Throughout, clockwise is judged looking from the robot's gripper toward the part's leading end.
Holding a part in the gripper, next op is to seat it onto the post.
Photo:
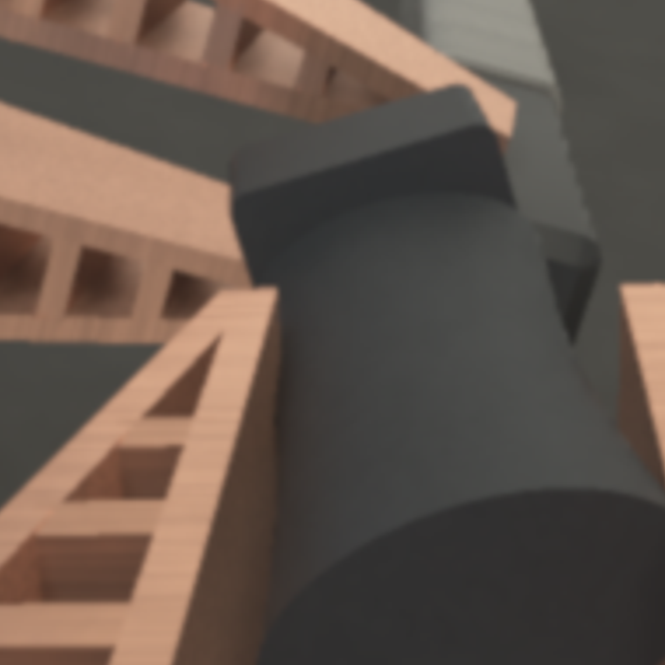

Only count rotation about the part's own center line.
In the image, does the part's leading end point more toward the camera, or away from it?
Away
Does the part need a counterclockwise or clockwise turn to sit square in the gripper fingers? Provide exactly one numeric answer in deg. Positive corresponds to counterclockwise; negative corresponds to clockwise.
-14
